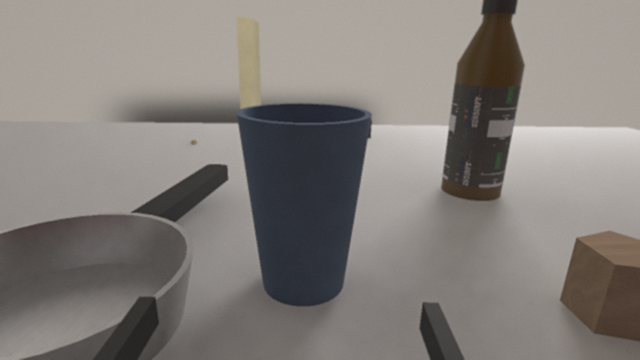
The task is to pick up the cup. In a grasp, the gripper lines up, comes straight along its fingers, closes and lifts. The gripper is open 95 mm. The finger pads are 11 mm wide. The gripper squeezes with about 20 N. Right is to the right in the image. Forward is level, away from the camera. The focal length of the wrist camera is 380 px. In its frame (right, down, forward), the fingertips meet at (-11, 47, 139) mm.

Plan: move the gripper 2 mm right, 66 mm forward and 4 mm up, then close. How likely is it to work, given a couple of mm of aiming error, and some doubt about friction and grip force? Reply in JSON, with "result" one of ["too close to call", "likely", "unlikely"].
{"result": "unlikely"}

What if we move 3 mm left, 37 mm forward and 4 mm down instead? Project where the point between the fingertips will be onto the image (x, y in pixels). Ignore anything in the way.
(290, 265)

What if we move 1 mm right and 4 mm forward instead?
(293, 303)

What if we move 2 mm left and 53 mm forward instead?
(293, 240)

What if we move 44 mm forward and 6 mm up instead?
(296, 238)
